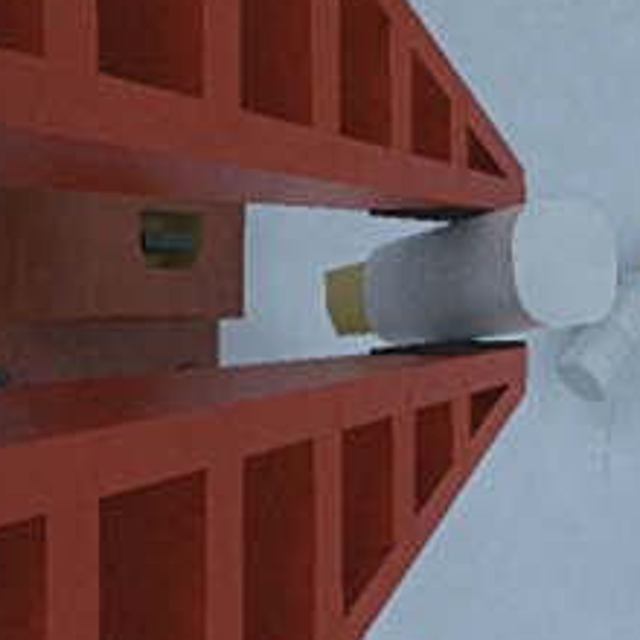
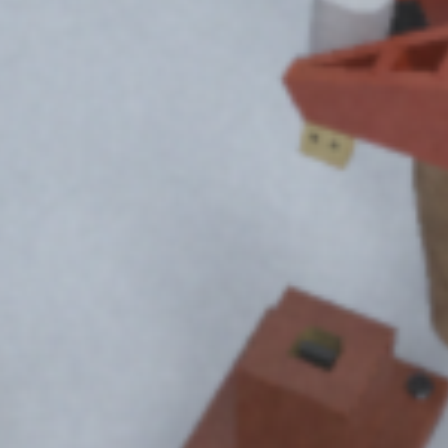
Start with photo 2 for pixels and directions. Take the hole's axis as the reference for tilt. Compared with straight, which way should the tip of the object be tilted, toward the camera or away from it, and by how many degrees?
Toward the camera, 4°
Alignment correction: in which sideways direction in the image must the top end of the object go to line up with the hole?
Left
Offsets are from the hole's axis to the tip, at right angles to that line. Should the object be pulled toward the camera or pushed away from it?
pulled
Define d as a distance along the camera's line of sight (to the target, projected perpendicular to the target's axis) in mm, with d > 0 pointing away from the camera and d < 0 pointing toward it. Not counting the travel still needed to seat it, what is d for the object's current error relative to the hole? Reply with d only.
11.0
